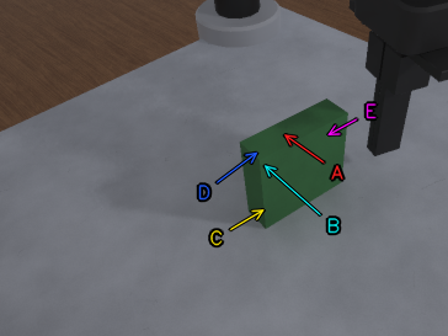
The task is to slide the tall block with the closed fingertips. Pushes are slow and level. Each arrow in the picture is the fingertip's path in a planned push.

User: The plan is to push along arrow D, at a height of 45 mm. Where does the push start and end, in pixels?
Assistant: From [217, 182] to [256, 153]

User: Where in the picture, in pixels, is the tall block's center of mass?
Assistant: [296, 164]

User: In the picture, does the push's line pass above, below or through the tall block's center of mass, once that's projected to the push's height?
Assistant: Above it

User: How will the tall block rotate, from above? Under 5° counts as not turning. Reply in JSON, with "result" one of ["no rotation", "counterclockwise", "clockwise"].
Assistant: {"result": "clockwise"}
